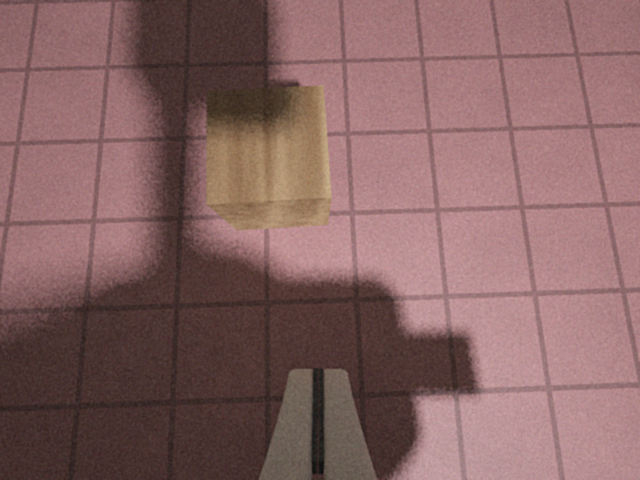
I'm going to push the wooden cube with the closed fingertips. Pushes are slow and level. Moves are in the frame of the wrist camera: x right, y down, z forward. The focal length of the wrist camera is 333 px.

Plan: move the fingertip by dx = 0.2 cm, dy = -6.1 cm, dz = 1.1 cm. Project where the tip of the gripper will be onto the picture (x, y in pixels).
[324, 165]

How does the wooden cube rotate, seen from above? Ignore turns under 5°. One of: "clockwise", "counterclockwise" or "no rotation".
counterclockwise

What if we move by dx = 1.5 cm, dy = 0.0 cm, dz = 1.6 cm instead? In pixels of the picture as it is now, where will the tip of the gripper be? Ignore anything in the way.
[364, 353]

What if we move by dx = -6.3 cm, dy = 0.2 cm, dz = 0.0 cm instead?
[92, 381]

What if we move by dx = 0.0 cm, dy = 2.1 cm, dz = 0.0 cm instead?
[318, 449]
